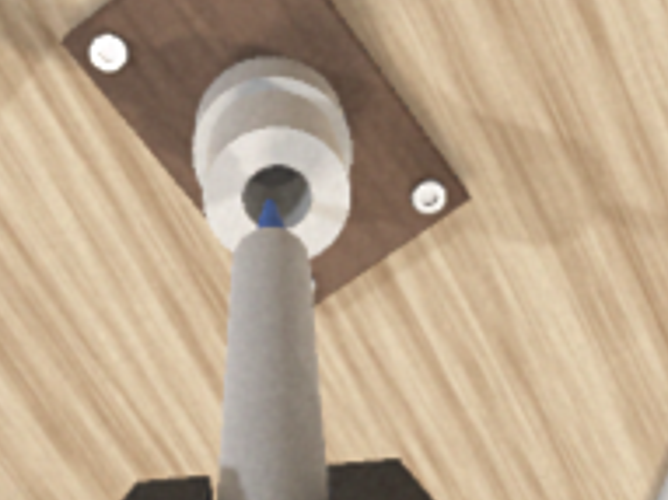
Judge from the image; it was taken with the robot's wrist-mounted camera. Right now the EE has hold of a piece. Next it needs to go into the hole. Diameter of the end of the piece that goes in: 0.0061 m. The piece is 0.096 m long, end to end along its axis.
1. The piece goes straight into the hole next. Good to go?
Yes. It's lined up and straight, so slide it straight in.
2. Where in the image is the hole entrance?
(277, 198)
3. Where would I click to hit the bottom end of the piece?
(270, 203)
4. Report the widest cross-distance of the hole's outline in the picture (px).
71 px
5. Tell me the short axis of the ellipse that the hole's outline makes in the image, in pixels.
66 px
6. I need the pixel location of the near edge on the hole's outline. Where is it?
(274, 164)
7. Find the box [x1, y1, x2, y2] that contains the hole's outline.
[241, 164, 312, 231]
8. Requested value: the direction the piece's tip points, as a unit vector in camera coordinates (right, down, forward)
[-0.03, -0.39, 0.92]
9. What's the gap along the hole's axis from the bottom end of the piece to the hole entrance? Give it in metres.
0.003 m
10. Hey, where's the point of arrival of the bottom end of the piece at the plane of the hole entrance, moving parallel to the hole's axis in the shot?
(269, 196)
